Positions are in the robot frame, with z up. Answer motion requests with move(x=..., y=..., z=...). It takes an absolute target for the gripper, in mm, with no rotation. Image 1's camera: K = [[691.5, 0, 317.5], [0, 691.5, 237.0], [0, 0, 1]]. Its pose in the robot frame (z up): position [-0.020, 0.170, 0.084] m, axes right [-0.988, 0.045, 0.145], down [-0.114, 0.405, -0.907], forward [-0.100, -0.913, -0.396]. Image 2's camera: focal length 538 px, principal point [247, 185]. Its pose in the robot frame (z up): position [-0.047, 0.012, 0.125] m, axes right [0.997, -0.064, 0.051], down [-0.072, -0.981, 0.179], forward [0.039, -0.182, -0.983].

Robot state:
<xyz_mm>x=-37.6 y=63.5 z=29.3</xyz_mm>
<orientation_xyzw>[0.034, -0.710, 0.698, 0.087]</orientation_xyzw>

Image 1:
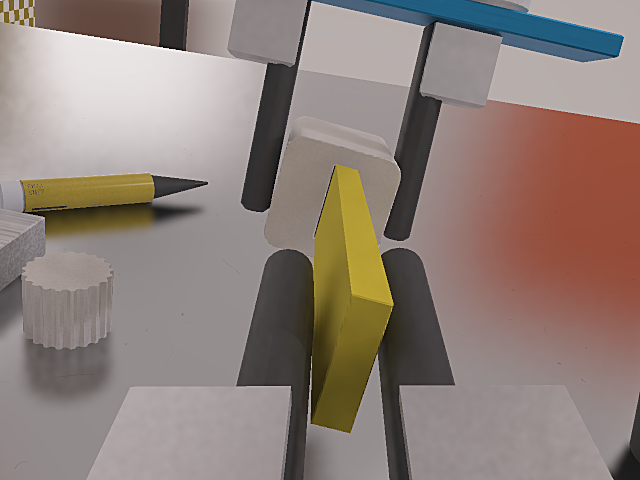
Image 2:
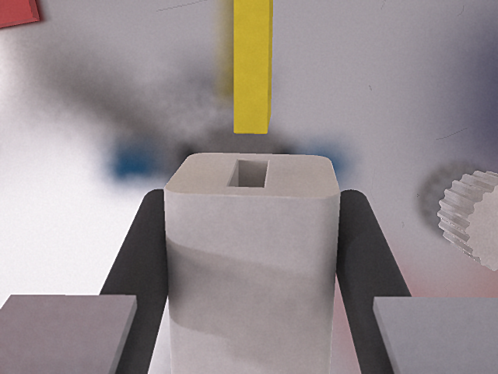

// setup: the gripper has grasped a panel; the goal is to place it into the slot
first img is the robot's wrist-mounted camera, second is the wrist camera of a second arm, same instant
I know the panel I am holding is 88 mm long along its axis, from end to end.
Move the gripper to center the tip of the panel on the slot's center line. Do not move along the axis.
move(x=-38.1, y=63.8, z=26.4)
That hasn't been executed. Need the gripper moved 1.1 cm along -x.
move(x=-48.6, y=63.5, z=29.3)
